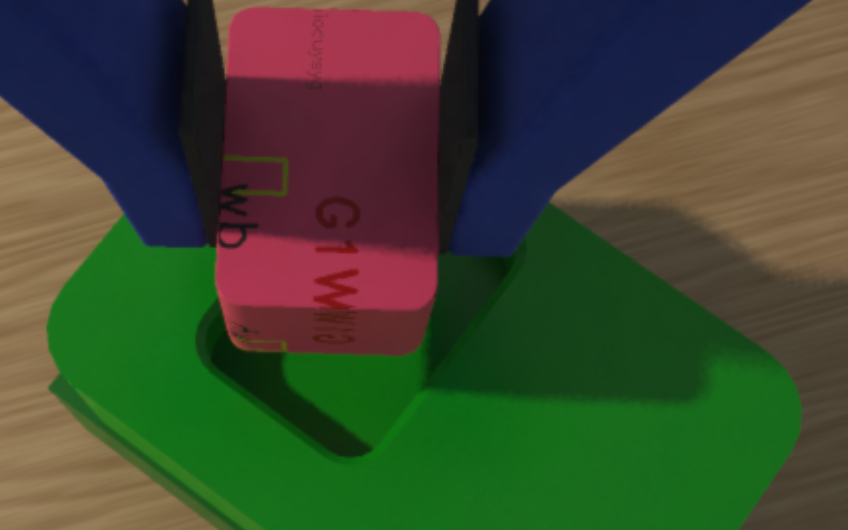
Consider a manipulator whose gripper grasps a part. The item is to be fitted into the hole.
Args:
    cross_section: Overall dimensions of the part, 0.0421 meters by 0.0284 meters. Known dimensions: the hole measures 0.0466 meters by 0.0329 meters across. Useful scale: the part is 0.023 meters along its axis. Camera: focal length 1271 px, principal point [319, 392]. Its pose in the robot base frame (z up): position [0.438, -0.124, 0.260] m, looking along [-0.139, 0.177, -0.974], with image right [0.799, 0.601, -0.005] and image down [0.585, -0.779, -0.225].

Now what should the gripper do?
Roll the part 35.1 deg clockwise, as seen from its tail end. Move the part 6 mm to the right and 7 mm nearer to the camera. Then guide it straight in.

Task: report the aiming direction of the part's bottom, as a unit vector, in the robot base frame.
[0.00, 0.00, -1.00]

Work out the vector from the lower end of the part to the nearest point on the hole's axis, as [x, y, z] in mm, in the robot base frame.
[8.5, -2.7, 0.0]

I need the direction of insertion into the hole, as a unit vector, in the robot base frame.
[0.00, 0.00, -1.00]
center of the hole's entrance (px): [362, 292]
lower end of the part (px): [329, 216]
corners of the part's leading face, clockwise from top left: [240, 84], [427, 89], [423, 356], [226, 350]
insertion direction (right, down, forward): [0.00, 0.23, 0.97]
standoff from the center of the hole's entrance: 14 mm
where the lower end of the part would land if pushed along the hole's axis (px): [329, 249]
